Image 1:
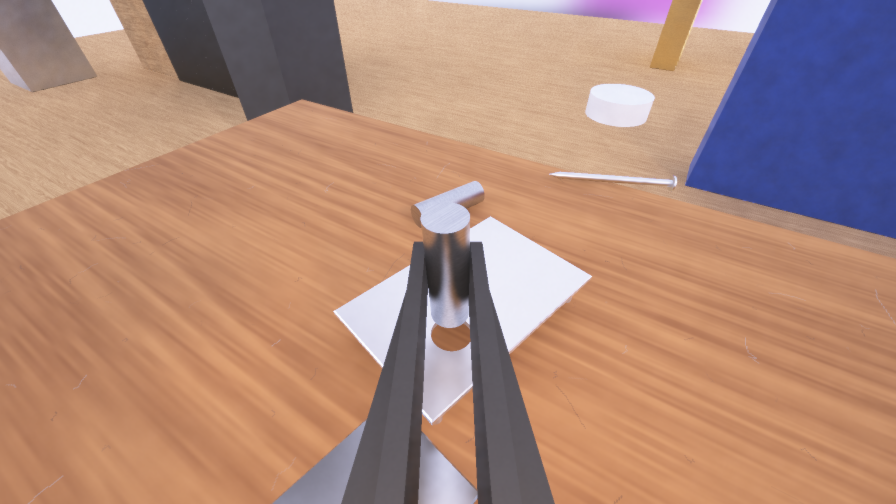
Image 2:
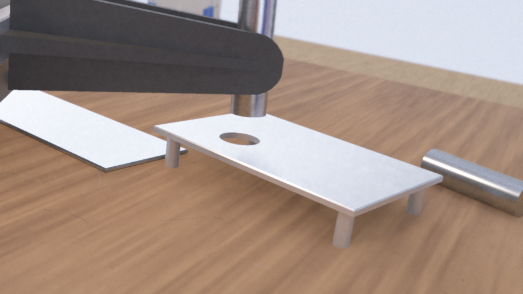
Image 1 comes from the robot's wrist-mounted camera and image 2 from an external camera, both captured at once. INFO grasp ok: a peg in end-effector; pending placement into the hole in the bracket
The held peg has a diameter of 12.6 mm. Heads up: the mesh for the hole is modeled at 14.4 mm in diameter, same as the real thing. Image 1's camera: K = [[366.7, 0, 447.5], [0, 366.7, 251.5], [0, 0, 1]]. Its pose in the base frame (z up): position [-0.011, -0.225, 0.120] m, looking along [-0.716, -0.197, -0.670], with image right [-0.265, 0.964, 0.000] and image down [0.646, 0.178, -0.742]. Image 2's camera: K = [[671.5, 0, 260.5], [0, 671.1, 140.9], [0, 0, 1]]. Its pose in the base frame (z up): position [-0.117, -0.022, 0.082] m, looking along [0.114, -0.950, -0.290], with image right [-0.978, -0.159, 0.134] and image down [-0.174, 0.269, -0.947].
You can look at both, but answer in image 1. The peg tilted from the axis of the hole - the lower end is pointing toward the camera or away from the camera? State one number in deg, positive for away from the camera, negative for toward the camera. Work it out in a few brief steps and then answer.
If it were straight, the peg would be seen about 39° from end-on
It's seen about 37° from end-on
Its upper end leans 39 - 37 = 2° toward the camera, so its lower end points away from the camera
So: +2
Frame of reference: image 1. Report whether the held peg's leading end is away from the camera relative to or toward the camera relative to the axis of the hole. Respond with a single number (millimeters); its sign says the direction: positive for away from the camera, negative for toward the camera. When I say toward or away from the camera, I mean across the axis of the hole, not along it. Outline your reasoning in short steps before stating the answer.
Image 1: lower end at x=450, y=311, hole at x=451, y=333
Image 2: lower end at x=248, y=113, hole at x=239, y=138
Let g be the gap along the axis, d the offset away from image 1's camera, and s the offset to the right in image 1
s ≈ -0.6 mm
In image 1 it looks 6.9 mm out along the axis: 0.58 g + 0.81 d = 6.9
In image 2 it looks 9.2 mm out along the axis: 0.96 g + 0.03 d - 0.29 s = 9.2
Solving: g = 9.3 mm, d = 1.8 mm
So: +1.8
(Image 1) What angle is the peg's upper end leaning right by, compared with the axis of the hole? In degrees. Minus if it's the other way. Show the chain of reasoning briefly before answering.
Lower end at x=450, y=311
30 mm back along its center line: x=446, y=245
If it were straight, that would be at x=450, y=243
The difference has a component of 3.6 px left
At about 3.64 px/mm, that's 3.6 / 3.64 = 1.0 mm
Its upper end leans asin(1.0 / 30) = 2° that way, so its lower end points right
So: -2
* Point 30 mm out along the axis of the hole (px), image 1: x=452, y=271
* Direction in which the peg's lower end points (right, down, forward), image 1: [0.03, 0.72, 0.70]
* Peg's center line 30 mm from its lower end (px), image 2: x=256, y=25
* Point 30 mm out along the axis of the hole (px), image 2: x=250, y=54
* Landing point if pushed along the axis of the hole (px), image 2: x=244, y=138
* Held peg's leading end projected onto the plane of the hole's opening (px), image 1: x=449, y=328
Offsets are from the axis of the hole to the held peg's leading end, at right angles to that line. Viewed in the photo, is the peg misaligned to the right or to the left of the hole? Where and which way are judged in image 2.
Right
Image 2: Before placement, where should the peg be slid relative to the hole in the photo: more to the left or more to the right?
It should be slid more to the left.
